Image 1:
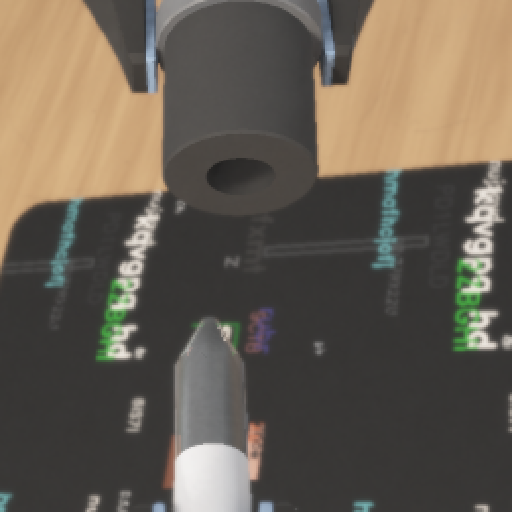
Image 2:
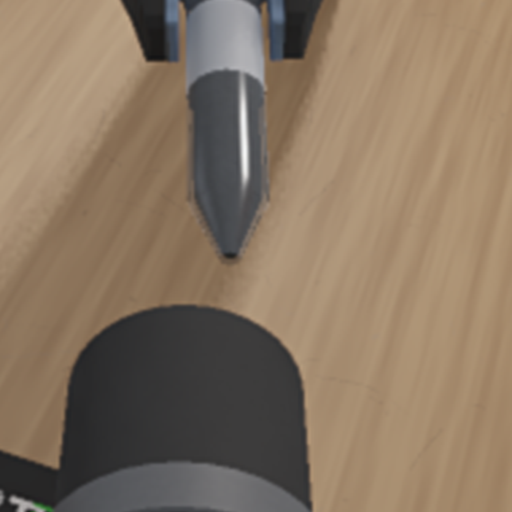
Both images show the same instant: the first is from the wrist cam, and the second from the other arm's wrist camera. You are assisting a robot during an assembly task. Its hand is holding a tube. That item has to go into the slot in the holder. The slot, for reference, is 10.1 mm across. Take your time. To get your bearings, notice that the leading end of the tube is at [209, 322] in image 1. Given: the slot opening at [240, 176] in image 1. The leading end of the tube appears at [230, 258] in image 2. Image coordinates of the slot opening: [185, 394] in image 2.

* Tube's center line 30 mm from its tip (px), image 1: [212, 507]
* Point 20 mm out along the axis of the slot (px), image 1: [242, 300]
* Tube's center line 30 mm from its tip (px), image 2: [224, 59]
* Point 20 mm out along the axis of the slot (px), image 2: [188, 271]
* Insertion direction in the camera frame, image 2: [-0.04, 0.62, -0.79]
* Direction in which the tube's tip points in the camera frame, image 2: [-0.01, 0.82, -0.58]
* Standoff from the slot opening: 23.0 mm
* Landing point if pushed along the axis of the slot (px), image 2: [232, 399]
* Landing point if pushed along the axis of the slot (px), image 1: [209, 179]
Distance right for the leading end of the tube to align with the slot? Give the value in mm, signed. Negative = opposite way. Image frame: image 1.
4.5
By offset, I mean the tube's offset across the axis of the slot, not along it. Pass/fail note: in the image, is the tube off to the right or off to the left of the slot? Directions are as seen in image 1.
Off to the left
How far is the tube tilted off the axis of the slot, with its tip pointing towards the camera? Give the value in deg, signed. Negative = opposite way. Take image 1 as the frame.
-17
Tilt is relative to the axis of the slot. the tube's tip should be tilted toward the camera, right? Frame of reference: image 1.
yes
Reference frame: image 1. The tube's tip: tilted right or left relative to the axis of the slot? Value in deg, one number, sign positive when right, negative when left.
-1
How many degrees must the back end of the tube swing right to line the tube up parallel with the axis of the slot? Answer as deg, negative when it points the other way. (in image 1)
-1
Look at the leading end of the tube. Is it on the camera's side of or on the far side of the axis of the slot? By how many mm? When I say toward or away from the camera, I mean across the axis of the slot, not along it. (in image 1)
Far side, 0.6 mm
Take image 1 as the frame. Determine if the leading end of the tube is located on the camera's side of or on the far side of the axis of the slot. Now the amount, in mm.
Far side, 0.6 mm
